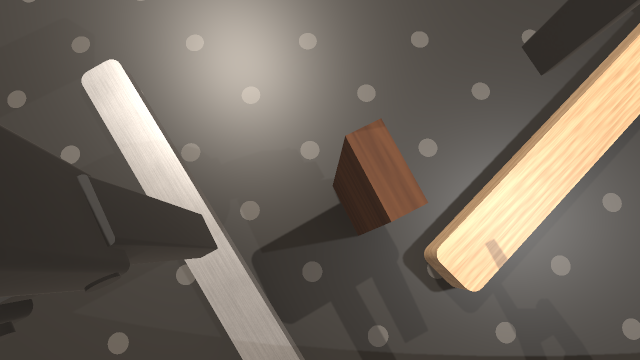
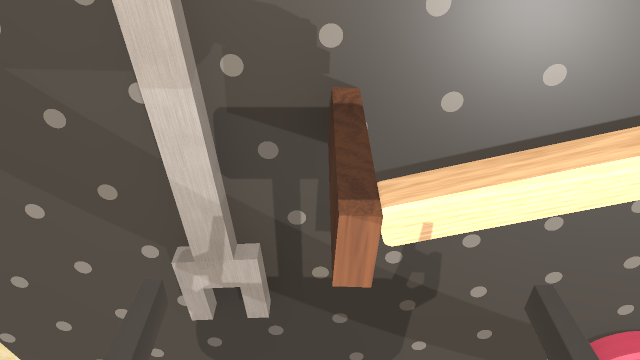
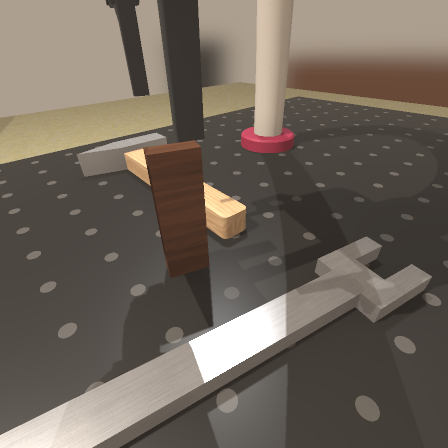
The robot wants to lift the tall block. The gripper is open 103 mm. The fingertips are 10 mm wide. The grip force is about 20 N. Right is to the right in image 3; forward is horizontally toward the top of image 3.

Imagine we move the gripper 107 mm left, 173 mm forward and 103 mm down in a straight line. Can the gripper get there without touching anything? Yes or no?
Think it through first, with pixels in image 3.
Path of the gripper's tip: (158, 110) to (116, 166)
Height above the table: 121 mm to 18 mm
After 57 mm, a finger hits the tall block at (161, 152).
Answer: No
